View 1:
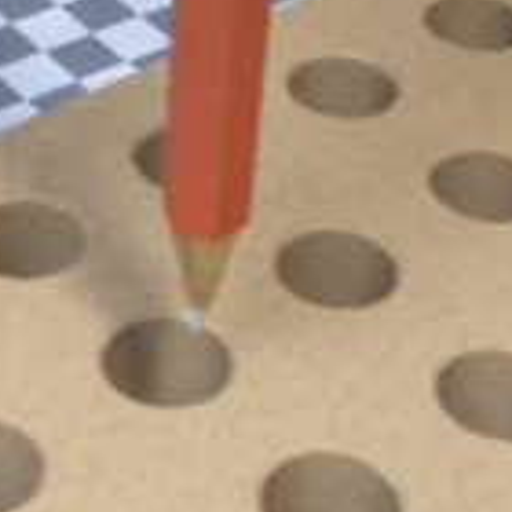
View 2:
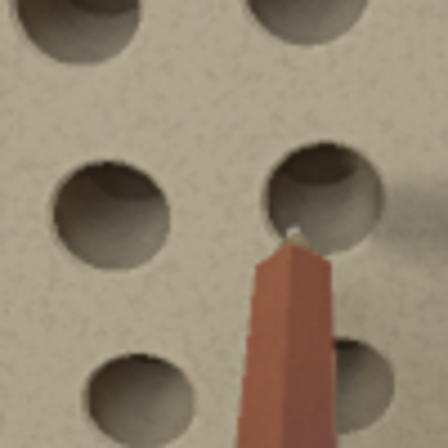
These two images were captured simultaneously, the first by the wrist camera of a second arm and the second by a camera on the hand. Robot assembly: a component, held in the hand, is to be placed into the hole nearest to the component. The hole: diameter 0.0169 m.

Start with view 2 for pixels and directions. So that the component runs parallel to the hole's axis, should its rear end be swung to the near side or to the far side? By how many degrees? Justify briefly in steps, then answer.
Leading end at (296, 230)
50 mm back along its center line: (290, 400)
If it were straight, that would be at (300, 412)
The difference has a component of 12.8 px to the near side
At about 8.38 px/mm, that's 12.8 / 8.38 = 1.5 mm
Its rear end leans asin(1.5 / 50) = 2° that way, so its leading end points to the far side
Answer: 2° to the far side
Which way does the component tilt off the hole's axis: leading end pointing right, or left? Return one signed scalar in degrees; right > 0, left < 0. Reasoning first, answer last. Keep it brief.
Leading end at (296, 230)
50 mm back along its center line: (290, 400)
If it were straight, that would be at (300, 412)
The difference has a component of 9.7 px left
At about 9.65 px/mm, that's 9.7 / 9.65 = 1.0 mm
Its rear end leans asin(1.0 / 50) = 1° that way, so its leading end points right
Answer: 1
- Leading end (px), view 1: (196, 328)
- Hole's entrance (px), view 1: (167, 357)
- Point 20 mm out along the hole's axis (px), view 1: (176, 236)
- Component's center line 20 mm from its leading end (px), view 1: (206, 204)
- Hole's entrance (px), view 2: (325, 202)
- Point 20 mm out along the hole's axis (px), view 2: (329, 258)
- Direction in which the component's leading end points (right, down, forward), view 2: [0.03, -0.44, 0.90]
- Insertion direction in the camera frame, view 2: [0.01, -0.47, 0.89]
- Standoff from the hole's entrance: 7.7 mm
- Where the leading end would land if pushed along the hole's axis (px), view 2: (296, 209)
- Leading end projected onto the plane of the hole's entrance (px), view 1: (192, 372)
